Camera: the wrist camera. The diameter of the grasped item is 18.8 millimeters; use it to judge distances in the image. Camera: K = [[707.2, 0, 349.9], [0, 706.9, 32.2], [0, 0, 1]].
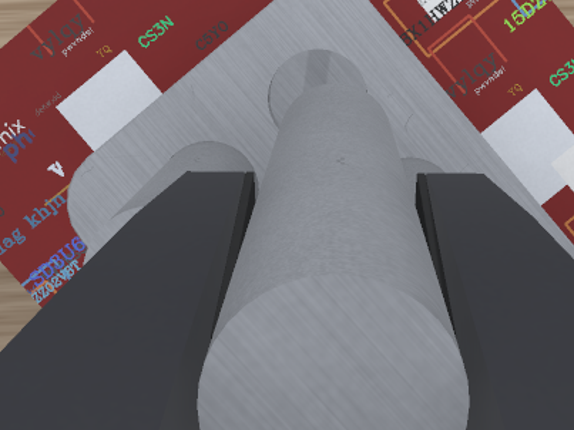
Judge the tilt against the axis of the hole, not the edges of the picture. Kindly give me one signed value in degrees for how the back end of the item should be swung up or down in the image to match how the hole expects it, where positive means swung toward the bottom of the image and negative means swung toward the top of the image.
-3°
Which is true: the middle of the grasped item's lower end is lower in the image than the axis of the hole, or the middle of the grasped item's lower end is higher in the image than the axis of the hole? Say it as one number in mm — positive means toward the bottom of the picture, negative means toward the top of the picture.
+4.1
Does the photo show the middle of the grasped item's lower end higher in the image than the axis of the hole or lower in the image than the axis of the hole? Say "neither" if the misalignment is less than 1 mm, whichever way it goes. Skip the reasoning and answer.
Lower
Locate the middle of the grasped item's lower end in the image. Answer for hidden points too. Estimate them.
x=335, y=138
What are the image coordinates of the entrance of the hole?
x=317, y=98
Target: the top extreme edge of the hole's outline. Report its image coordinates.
x=317, y=49
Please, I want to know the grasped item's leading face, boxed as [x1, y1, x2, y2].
[279, 83, 391, 193]
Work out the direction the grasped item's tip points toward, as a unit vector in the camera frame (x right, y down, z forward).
[-0.02, -0.12, 0.99]
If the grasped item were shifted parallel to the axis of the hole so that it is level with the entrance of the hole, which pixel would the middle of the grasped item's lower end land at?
x=335, y=120
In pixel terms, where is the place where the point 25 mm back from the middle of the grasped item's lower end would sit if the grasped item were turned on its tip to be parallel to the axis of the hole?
x=334, y=177
